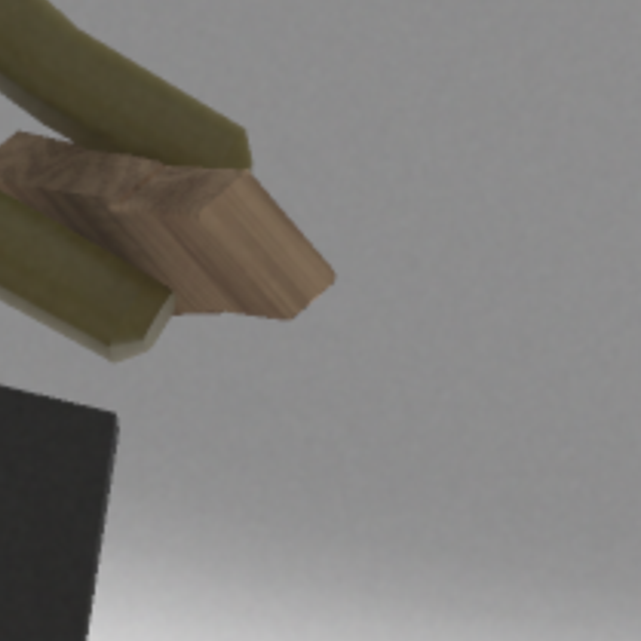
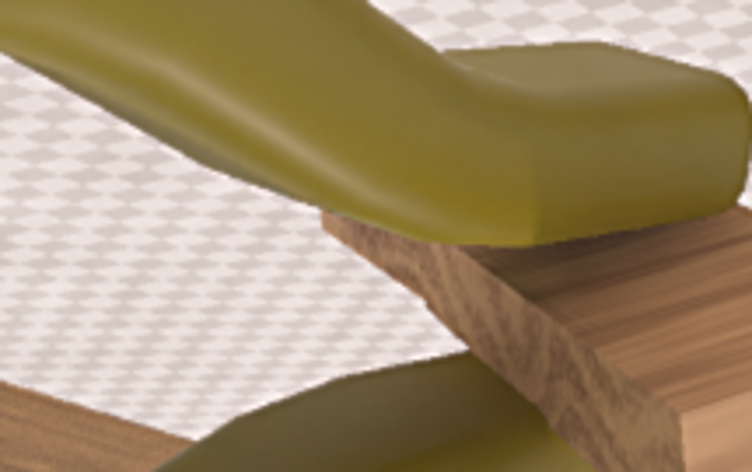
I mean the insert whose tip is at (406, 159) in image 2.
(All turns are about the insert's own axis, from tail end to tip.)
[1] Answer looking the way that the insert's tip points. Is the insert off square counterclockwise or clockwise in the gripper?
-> Counterclockwise
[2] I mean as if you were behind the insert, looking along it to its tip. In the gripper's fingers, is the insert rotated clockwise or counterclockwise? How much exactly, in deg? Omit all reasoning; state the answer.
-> Counterclockwise, 15.9 deg
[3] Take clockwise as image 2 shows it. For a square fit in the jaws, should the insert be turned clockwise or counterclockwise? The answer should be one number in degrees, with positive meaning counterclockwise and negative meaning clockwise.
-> -15.9
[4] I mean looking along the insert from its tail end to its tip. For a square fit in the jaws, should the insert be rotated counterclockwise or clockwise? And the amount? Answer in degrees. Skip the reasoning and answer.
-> Clockwise, 15.9 deg
